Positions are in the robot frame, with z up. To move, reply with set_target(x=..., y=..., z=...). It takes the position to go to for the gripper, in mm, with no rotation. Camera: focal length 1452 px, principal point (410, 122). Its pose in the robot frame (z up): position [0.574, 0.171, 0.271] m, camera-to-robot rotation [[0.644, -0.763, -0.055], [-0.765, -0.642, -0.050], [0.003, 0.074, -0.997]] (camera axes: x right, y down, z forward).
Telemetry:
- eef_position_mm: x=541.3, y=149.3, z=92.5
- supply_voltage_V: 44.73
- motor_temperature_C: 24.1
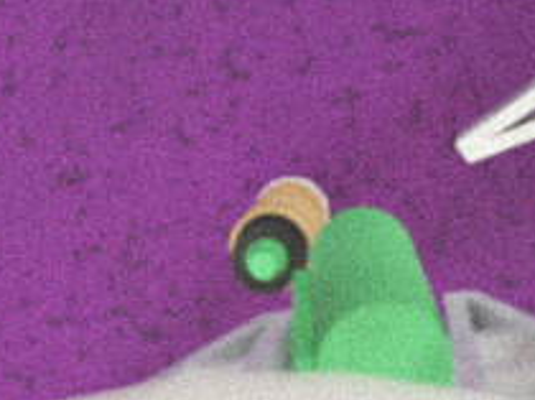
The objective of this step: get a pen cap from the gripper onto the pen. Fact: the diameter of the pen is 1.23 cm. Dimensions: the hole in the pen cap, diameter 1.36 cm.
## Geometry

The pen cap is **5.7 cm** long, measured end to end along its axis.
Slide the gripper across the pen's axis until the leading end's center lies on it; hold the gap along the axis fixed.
set_target(x=530.9, y=159.9, z=92.5)
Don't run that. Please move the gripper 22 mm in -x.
set_target(x=519.3, y=149.3, z=92.5)
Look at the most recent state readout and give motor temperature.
24.1 C
